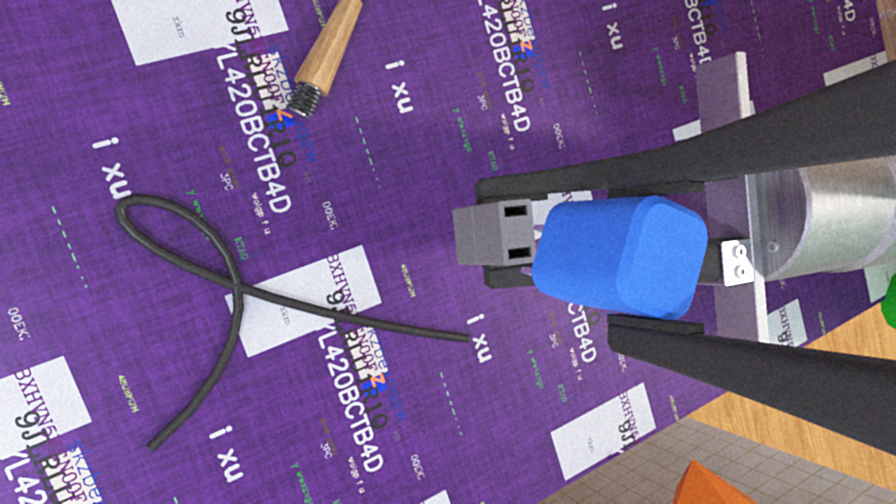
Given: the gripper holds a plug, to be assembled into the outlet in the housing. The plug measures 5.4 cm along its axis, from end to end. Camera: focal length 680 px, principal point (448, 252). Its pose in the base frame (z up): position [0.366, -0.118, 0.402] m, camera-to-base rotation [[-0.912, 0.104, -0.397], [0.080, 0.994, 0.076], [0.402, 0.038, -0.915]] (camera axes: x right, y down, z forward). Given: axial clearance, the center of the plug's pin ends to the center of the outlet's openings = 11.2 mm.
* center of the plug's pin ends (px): (535, 251)
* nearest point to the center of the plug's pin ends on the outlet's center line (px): (537, 230)
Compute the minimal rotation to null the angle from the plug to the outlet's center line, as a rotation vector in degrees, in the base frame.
[2, 0, 0]
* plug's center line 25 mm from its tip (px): (587, 254)
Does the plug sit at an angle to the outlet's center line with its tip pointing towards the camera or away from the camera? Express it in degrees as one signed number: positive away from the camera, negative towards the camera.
0
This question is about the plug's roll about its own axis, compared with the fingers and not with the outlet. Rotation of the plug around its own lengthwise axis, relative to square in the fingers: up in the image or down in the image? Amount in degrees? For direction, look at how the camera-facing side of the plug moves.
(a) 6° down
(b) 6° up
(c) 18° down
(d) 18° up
d
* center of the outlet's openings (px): (517, 232)
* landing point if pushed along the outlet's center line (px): (516, 251)
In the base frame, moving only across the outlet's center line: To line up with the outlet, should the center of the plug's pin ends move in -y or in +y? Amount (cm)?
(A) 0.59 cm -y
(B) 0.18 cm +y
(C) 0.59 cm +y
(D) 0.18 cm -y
A
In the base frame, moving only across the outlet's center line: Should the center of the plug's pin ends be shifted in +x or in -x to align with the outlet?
-x
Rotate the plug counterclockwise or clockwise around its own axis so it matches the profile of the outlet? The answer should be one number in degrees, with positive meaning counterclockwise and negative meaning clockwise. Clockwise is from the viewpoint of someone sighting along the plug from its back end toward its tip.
24
